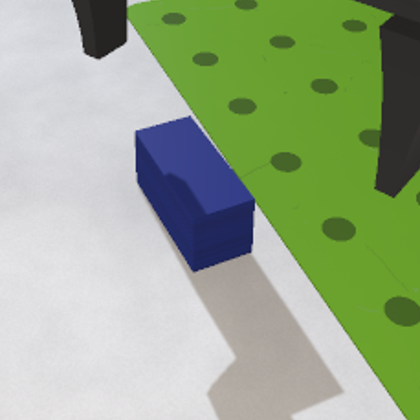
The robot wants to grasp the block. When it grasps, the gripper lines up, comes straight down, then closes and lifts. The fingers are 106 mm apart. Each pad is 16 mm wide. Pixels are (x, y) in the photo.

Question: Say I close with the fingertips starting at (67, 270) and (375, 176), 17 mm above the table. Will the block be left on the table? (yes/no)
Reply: no
